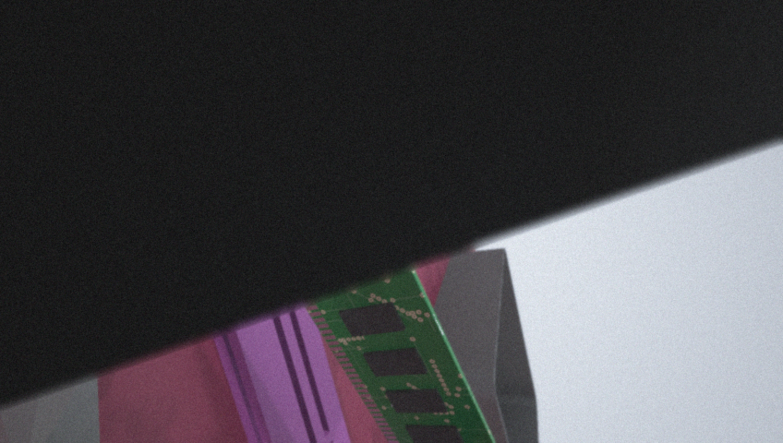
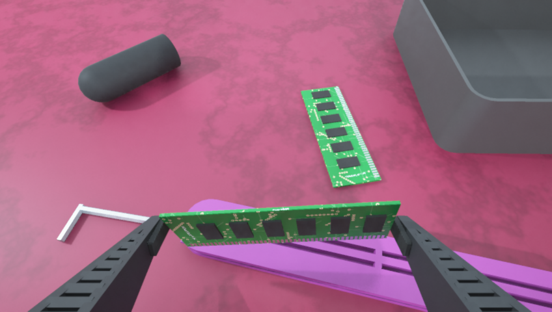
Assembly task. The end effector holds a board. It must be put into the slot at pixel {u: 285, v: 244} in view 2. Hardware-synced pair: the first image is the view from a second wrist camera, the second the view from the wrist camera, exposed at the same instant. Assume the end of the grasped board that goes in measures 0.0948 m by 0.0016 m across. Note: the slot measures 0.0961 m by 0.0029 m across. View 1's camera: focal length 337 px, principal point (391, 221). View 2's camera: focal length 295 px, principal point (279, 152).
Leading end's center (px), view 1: (322, 332)
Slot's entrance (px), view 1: (276, 320)
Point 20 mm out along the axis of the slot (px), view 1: (329, 319)
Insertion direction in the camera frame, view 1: [-0.90, 0.14, 0.42]
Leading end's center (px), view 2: (284, 241)
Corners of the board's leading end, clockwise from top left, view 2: (193, 243), (380, 235), (381, 238), (192, 246)
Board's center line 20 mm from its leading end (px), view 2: (279, 223)
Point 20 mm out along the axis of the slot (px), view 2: (286, 229)
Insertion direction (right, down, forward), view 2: [0.00, 0.60, 0.80]
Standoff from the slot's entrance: 0.0220 m
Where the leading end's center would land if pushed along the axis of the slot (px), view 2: (283, 255)
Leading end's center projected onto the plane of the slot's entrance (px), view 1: (261, 332)
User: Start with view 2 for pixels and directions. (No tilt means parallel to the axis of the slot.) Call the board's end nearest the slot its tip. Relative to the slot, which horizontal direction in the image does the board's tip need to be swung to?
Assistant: Left
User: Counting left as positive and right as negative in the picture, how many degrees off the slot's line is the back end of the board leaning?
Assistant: 7°
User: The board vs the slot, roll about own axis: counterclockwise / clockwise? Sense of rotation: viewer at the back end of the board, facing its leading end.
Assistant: Counterclockwise
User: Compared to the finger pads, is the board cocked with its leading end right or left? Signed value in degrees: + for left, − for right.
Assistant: -7
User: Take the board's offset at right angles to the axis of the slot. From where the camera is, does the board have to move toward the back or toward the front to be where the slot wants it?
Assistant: back
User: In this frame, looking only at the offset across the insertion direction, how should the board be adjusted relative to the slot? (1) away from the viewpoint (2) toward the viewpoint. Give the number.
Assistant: 1
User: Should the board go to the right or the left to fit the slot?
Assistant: It should go to the right.
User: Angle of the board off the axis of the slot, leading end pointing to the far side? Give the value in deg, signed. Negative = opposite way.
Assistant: -1
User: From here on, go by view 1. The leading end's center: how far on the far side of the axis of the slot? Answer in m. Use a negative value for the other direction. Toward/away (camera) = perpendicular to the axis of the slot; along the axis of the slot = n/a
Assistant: -0.0057
